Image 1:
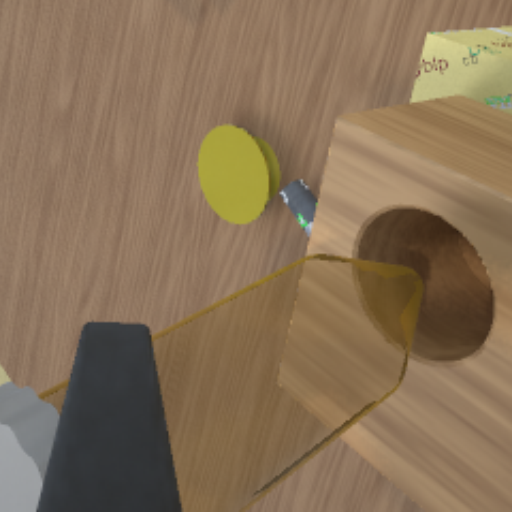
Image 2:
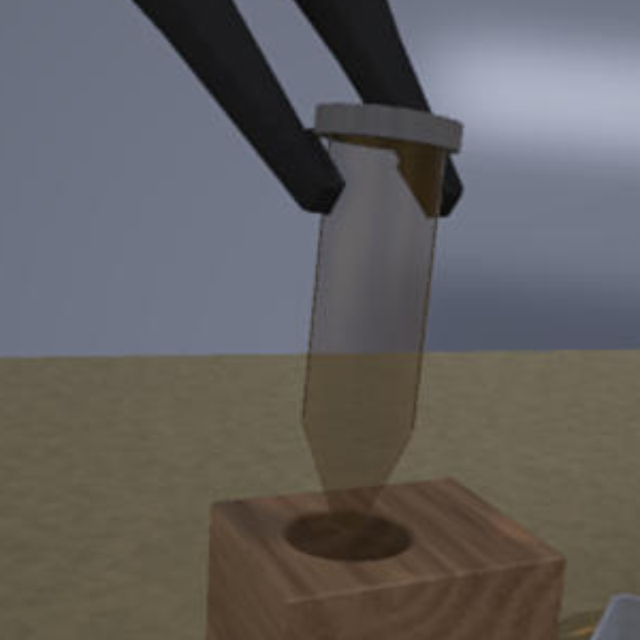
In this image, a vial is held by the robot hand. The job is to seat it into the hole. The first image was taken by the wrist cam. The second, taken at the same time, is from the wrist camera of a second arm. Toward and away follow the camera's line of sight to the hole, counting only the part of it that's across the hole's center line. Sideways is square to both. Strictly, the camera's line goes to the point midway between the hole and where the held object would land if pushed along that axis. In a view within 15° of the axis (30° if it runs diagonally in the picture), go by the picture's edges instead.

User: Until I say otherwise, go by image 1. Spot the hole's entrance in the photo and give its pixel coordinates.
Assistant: (418, 284)
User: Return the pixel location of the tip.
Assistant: (407, 282)
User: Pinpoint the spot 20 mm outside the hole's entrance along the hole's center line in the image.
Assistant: (358, 309)
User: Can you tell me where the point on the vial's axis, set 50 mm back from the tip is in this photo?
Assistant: (244, 388)
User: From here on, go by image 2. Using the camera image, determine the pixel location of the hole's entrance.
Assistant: (348, 533)
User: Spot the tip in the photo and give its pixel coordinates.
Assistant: (347, 523)
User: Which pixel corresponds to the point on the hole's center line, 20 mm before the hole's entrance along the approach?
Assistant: (354, 453)
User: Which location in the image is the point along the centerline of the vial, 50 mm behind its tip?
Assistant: (369, 314)
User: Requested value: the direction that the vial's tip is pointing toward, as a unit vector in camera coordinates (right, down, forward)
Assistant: [-0.12, 0.98, 0.15]
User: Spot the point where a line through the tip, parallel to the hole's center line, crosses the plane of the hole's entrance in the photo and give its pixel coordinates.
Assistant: (347, 534)
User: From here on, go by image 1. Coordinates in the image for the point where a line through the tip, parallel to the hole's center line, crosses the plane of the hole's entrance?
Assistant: (416, 279)
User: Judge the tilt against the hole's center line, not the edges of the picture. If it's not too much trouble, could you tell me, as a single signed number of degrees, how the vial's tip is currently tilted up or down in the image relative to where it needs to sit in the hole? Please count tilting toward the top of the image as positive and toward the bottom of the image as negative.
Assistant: +5.6°
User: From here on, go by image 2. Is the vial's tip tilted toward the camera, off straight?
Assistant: Yes.
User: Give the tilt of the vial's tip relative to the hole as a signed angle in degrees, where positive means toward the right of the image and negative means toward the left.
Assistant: -1.9°
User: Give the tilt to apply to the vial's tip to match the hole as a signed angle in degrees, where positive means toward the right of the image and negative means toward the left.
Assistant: +1.9°
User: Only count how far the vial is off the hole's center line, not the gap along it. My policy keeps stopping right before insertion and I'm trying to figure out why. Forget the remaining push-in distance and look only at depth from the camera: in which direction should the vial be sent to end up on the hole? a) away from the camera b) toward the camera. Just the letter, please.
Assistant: a
